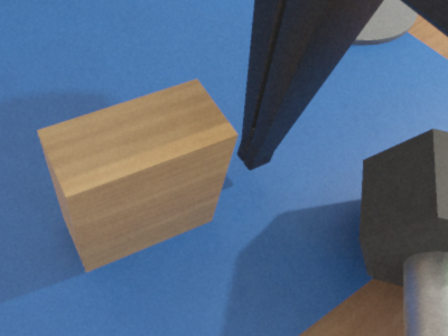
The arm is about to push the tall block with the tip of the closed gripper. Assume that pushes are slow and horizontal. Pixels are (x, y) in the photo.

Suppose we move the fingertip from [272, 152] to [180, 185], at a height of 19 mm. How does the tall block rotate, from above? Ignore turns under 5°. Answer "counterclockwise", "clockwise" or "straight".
straight
